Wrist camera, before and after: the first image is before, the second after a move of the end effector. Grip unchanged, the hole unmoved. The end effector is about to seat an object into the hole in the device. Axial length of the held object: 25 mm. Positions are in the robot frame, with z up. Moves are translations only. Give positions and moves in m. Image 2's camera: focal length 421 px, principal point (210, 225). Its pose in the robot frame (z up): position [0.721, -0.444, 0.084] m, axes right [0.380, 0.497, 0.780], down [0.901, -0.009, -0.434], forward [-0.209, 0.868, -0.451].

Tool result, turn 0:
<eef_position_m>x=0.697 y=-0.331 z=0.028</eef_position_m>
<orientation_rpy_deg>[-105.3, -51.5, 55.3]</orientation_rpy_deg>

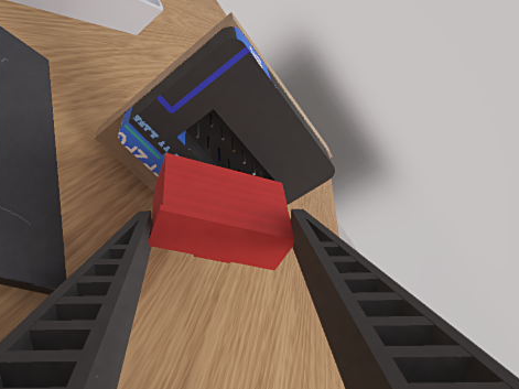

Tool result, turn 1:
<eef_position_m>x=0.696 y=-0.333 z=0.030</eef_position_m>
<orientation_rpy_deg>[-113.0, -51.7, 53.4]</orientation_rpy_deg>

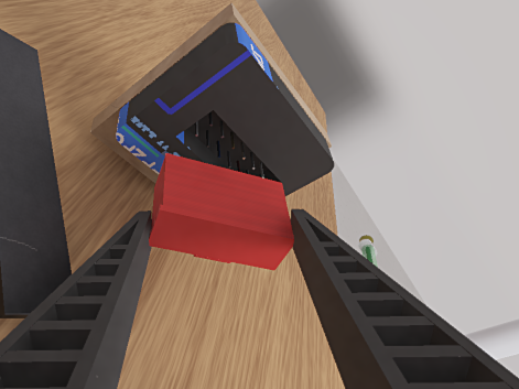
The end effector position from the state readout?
x=0.696 y=-0.333 z=0.030
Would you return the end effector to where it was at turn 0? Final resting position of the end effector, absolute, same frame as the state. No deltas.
x=0.697 y=-0.331 z=0.028
